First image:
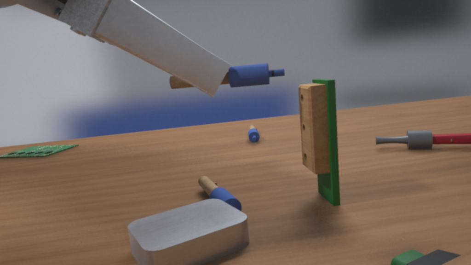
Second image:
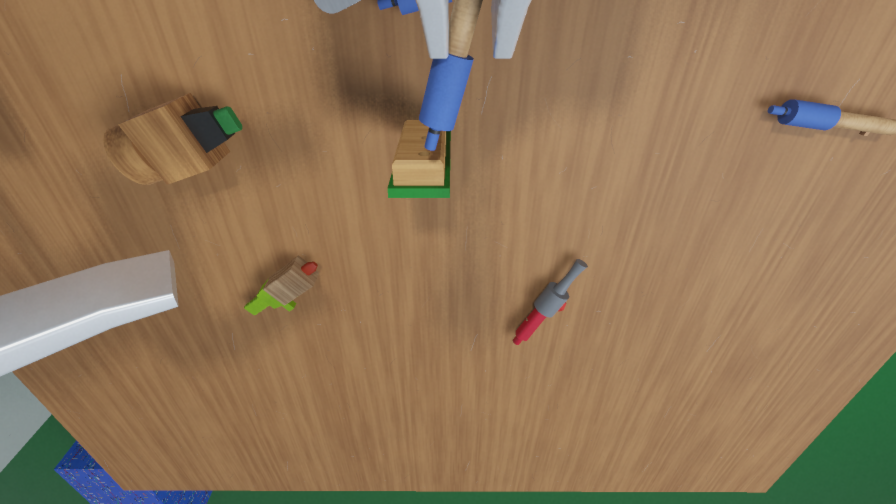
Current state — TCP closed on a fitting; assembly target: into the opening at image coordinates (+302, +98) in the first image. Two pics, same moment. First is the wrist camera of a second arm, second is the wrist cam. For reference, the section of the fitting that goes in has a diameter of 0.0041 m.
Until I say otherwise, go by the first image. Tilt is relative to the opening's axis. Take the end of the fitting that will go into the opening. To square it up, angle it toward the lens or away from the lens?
Away from the lens
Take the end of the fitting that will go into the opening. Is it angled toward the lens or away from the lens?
Toward the lens
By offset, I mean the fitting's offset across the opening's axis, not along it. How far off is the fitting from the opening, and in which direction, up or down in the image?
15.8 mm up
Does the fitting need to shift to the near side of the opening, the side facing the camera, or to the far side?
near
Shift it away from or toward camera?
Toward
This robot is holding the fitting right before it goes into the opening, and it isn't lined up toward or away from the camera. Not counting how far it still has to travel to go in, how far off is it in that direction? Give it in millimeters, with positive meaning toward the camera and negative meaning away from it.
-2.3 mm
